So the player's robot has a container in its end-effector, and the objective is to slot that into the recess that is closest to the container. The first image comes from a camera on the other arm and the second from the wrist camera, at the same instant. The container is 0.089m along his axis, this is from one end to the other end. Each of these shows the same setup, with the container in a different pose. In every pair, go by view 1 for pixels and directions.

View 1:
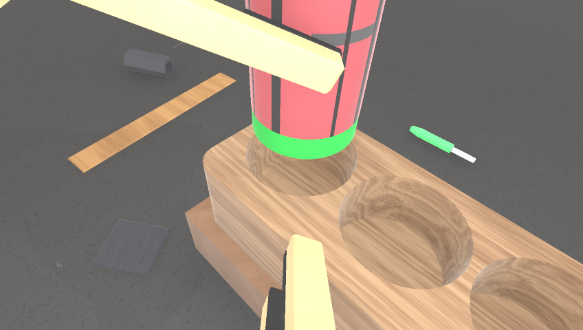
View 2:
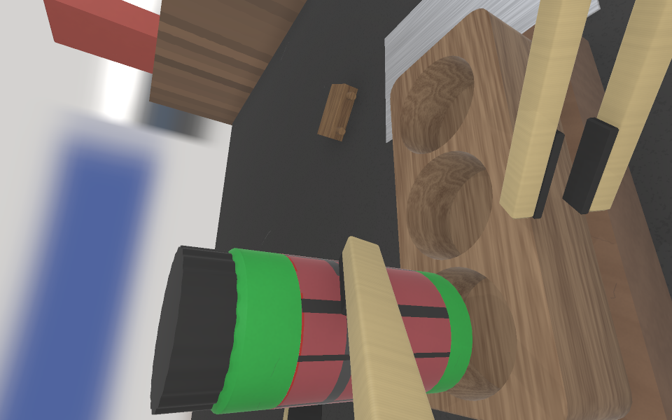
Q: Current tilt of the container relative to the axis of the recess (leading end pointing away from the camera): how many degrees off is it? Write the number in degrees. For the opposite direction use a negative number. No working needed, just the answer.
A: 0
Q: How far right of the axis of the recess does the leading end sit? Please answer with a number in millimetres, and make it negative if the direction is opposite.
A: 0
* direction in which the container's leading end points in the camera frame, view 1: [-0.04, 0.69, 0.73]

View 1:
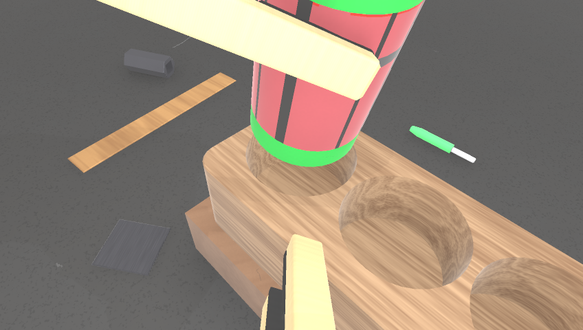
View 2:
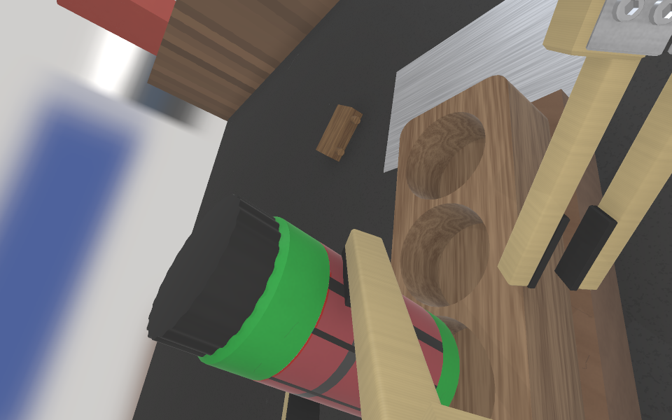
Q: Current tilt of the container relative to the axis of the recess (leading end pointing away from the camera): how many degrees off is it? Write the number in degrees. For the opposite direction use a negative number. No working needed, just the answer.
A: +10
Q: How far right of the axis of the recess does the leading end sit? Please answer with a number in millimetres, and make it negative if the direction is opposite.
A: 0
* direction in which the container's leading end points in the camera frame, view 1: [-0.14, 0.54, 0.83]

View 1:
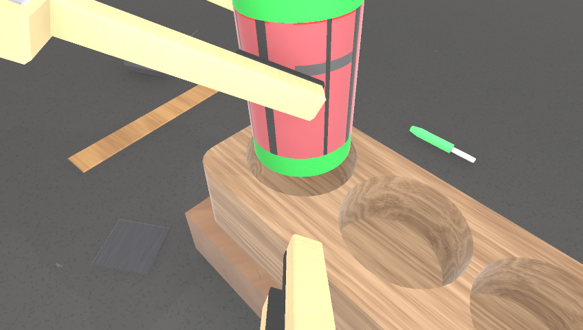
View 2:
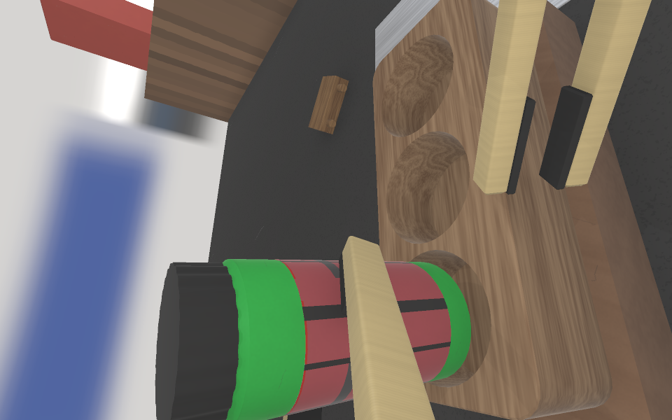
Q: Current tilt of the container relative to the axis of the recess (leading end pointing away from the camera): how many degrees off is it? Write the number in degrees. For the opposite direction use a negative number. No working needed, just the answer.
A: -3
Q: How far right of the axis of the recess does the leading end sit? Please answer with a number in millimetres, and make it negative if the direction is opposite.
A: 0
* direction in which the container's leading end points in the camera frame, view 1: [0.04, 0.73, 0.69]
